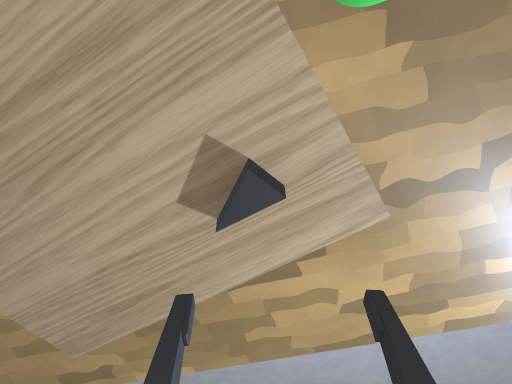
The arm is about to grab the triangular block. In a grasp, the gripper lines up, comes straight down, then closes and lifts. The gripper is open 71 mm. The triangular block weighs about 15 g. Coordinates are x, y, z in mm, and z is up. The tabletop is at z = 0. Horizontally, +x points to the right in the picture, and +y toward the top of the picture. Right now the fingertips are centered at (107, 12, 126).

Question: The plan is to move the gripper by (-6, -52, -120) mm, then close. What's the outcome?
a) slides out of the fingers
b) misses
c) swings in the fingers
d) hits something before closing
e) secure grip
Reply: e
